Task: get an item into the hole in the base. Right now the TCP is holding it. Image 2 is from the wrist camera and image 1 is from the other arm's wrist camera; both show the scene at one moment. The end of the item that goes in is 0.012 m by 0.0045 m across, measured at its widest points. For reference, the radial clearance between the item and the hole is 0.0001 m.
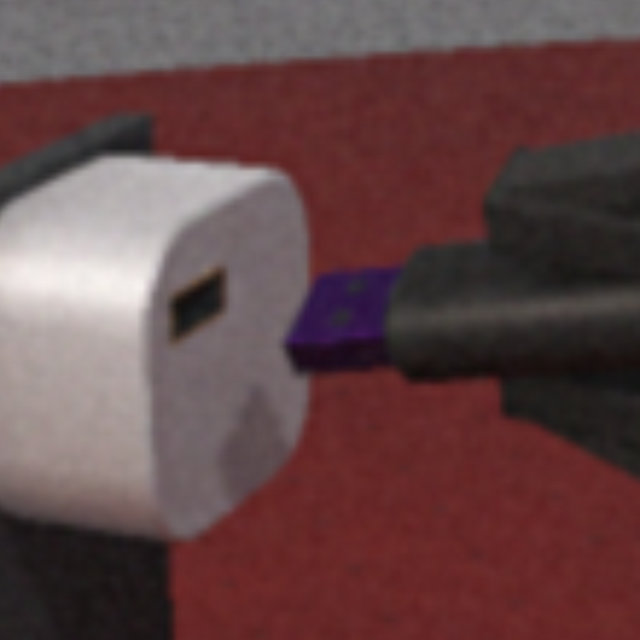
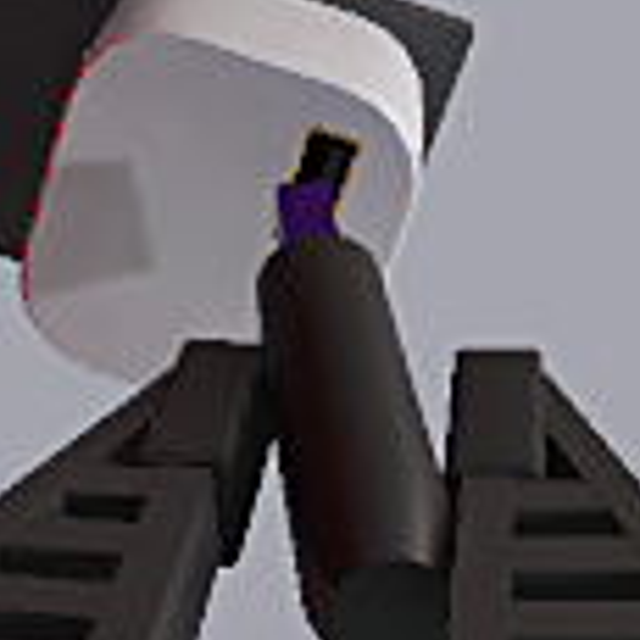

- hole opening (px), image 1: (197, 304)
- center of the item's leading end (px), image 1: (305, 324)
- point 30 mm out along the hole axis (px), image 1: (466, 337)
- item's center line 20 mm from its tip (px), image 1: (487, 308)
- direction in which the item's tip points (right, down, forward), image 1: [-0.89, 0.04, 0.45]
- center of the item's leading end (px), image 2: (303, 241)
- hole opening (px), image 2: (315, 191)
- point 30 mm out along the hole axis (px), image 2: (290, 345)
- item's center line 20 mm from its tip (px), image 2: (331, 369)
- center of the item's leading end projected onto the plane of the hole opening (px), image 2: (312, 183)
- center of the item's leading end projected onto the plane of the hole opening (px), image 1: (194, 311)
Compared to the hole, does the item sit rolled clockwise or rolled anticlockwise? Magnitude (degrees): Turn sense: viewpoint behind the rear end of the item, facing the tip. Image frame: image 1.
anticlockwise, 21 degrees
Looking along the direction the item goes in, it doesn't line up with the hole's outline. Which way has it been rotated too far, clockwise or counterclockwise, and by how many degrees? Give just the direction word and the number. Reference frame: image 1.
counterclockwise 21
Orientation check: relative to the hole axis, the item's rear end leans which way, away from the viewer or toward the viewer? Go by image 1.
toward
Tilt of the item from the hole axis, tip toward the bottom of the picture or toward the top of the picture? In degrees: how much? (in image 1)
down, 11 degrees
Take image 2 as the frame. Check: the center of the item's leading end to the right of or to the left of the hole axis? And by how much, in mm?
left, 0.4 mm
